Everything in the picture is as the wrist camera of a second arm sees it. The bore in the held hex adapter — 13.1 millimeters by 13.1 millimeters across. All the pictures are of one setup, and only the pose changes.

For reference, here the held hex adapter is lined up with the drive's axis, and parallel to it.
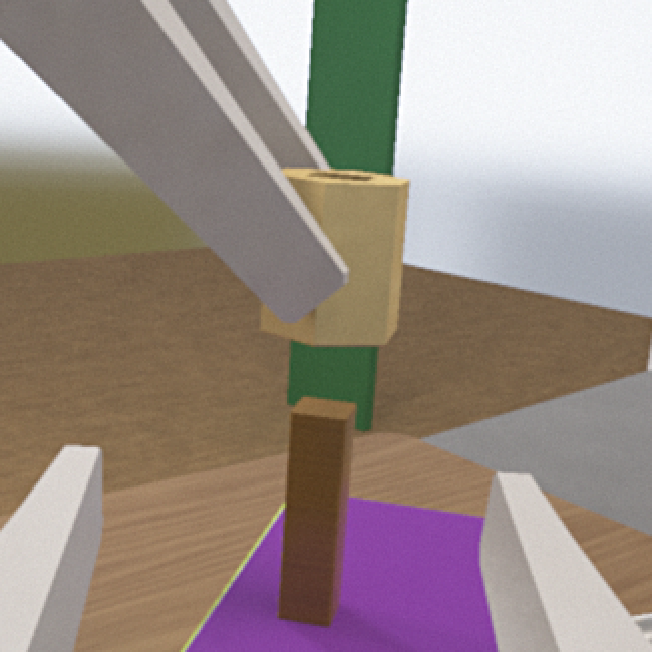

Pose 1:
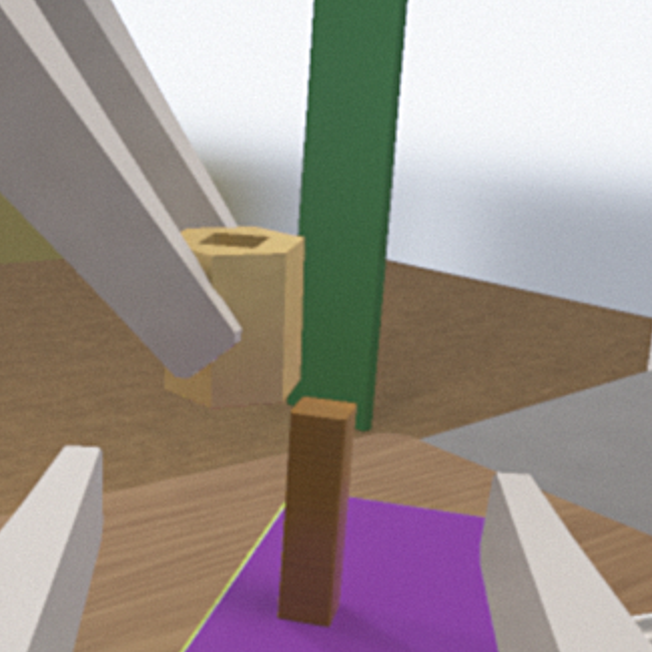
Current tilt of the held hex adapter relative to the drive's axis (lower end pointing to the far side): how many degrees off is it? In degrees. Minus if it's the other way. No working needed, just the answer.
3
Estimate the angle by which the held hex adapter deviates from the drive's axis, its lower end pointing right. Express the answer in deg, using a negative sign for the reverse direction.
2
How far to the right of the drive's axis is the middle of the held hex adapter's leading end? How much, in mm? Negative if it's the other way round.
-20.8
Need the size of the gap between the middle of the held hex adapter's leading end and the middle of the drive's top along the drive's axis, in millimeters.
2.3

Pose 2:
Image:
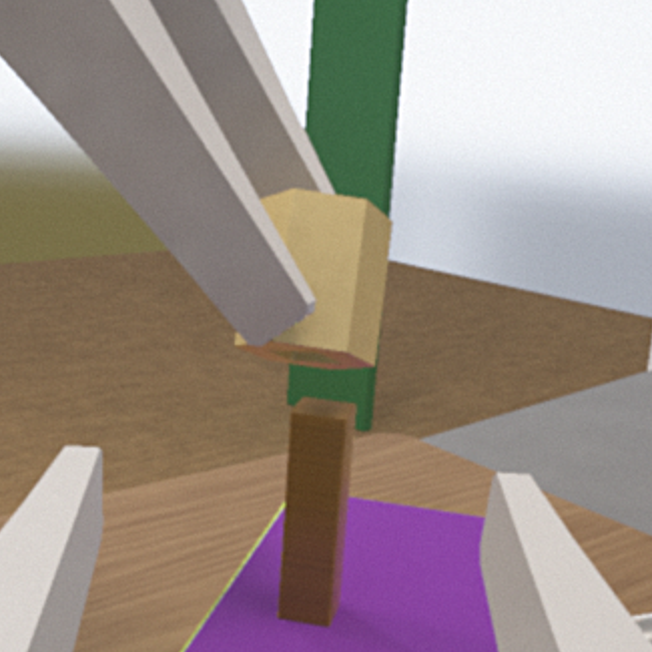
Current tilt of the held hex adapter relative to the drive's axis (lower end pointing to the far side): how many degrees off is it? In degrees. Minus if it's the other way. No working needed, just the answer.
-23
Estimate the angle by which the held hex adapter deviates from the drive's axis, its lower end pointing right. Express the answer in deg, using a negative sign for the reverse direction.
-4
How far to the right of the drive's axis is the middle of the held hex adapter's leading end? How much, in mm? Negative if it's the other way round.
-5.1
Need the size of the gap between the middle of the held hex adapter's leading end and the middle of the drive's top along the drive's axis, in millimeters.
11.3
